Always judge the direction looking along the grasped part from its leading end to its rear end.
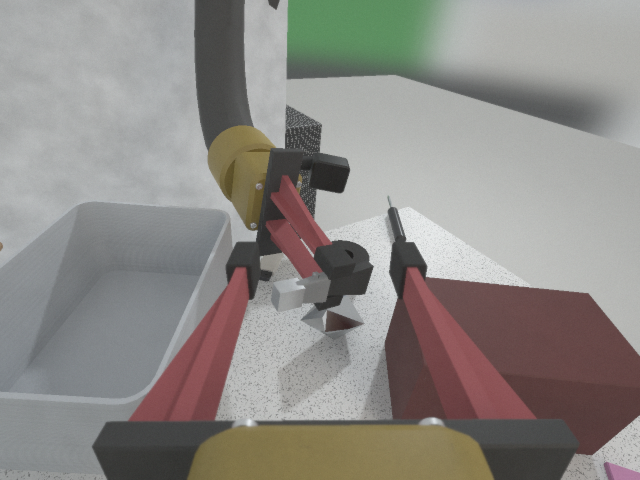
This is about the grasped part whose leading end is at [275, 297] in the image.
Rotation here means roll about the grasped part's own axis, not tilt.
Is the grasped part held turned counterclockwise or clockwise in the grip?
Counterclockwise
